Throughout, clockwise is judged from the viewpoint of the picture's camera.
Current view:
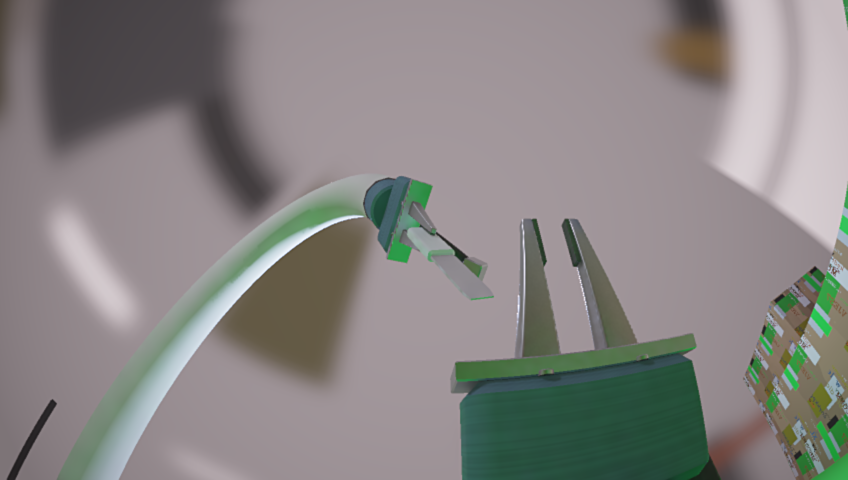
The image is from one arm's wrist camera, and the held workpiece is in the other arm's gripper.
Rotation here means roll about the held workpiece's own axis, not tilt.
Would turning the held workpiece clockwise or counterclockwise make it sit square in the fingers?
Clockwise
